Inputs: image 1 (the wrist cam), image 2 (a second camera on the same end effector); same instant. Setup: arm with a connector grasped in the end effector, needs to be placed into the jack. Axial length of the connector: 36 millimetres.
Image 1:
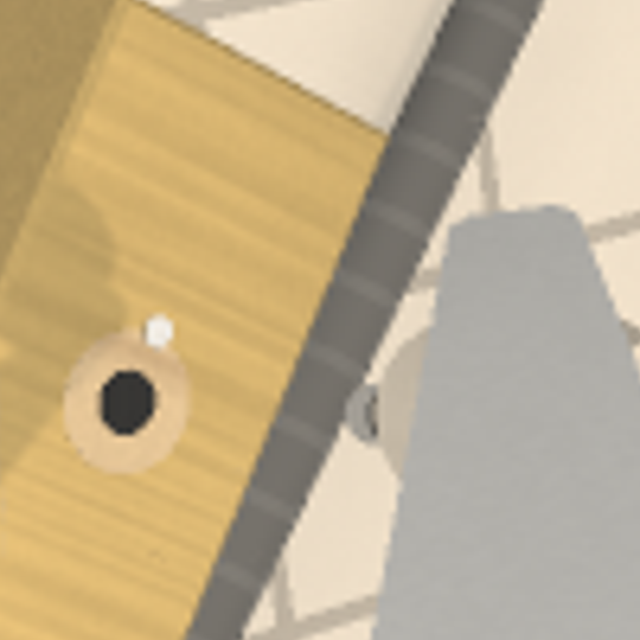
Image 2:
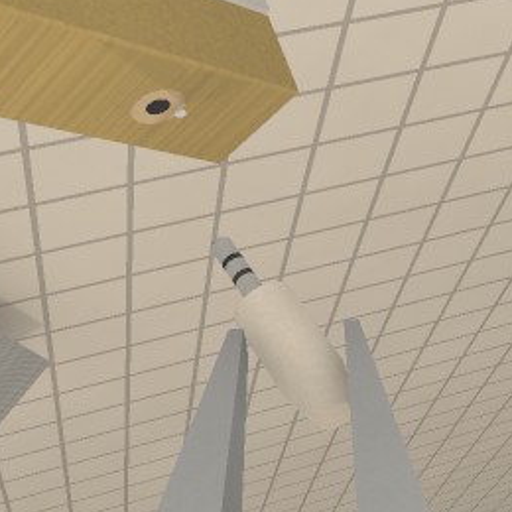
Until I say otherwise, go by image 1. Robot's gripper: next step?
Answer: Swing the connector's tail end 4° down in the image and 15° away from the camera, pivoting on its tip. Shift the connector 3 mm down in the image. Then slide it straight in.
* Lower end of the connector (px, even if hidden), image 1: (370,414)
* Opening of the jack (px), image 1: (127,402)
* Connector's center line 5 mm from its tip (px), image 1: (402,414)
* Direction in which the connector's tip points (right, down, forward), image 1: [-0.30, -0.03, 0.95]
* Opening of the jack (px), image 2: (158,106)
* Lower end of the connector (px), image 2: (219,242)
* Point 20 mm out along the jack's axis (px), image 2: (191,205)
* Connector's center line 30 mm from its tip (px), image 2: (316,382)
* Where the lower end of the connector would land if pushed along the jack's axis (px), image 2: (172,107)
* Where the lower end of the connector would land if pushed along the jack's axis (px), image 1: (135,359)
